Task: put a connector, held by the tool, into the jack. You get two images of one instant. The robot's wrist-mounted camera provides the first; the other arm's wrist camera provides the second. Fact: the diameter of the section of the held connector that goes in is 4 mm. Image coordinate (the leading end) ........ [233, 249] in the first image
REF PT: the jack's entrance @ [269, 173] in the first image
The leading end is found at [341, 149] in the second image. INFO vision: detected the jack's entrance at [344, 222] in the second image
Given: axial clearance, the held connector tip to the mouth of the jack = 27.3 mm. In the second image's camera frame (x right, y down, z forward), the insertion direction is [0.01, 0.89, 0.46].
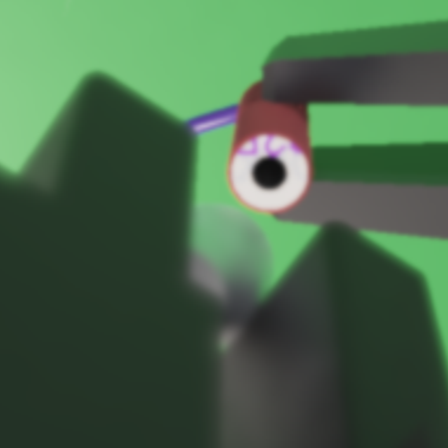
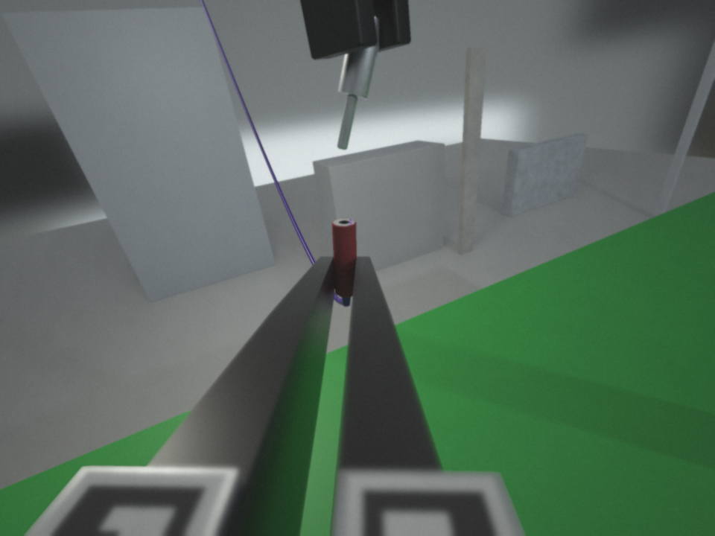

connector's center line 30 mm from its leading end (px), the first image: [194, 279]
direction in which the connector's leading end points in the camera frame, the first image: [0.13, -0.05, 0.99]
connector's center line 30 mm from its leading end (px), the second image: [360, 55]
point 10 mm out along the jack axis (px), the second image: [343, 197]
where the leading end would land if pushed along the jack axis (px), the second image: [343, 219]
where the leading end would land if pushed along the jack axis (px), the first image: [242, 175]
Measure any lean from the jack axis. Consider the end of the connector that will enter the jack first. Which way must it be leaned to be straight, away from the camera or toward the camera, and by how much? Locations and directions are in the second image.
Away from the camera, 2°
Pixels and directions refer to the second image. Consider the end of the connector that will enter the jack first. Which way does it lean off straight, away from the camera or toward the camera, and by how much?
Toward the camera, 2°
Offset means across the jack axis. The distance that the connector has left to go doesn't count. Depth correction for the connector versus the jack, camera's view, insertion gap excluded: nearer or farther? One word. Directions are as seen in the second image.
nearer
